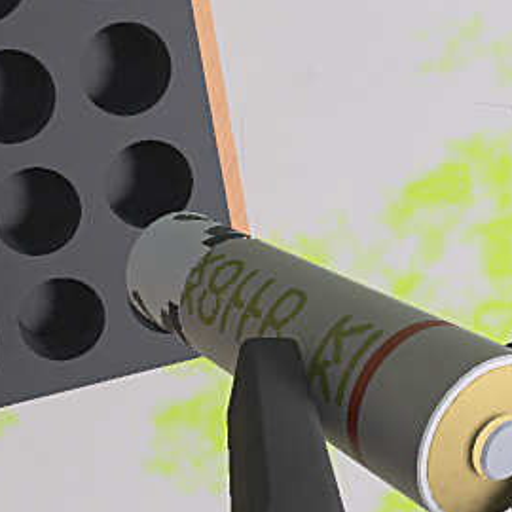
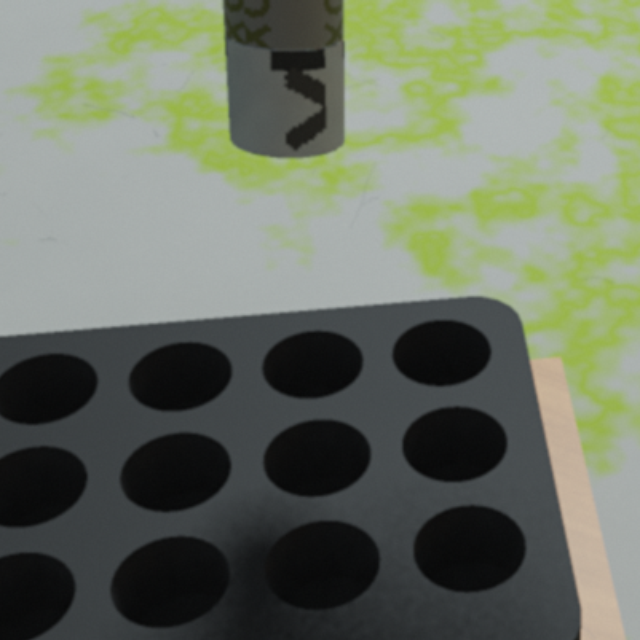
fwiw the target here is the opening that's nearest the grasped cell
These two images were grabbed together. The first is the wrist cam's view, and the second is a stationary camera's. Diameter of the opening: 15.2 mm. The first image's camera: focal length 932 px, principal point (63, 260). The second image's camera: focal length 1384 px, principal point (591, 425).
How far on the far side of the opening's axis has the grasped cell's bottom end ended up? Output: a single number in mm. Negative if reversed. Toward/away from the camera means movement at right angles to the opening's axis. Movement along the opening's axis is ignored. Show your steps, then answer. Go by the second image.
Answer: The second image: tip at (288, 141), opening at (313, 363)
The first image: tip at (176, 267), opening at (149, 184)
Let g be the gap along the axis, d the offset away from the second image's camera, and s the offset to the right in the second image
s ≈ 1.1 mm
In the second image it looks 28.4 mm out along the axis: 0.74 g + 0.68 d = 28.4
In the first image it looks 5.4 mm across the axis (down is positive): -0.84 d + 0.54 s = 5.4
Solving: g = 43.6 mm, d = -5.7 mm
Answer: -5.7

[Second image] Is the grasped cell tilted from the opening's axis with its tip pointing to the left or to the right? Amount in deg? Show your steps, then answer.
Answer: Tip at (288, 141)
10 mm back along its center line: (285, 63)
If it were straight, that would be at (277, 72)
The difference has a component of 9.1 px to the right
At about 8.32 px/mm, that's 9.1 / 8.32 = 1.1 mm
Its tail end leans asin(1.1 / 10) = 6° that way, so its tip points to the left
Answer: 6° left

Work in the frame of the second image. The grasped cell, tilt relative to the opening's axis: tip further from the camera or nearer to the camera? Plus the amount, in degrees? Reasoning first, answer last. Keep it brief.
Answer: If it were straight, the grasped cell would be seen about 56° from end-on
It's seen about 71° from end-on
Its tail end leans 71 - 56 = 15° further from the camera, so its tip points nearer to the camera
Answer: 15° nearer
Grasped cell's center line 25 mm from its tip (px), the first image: (298, 334)
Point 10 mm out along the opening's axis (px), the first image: (161, 195)
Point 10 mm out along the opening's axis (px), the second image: (305, 314)
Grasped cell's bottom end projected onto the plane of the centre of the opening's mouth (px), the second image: (324, 388)
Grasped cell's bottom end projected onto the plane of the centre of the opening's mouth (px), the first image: (118, 200)

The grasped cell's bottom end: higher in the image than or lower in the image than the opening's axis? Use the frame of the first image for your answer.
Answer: Lower

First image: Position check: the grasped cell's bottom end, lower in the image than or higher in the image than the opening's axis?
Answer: Lower
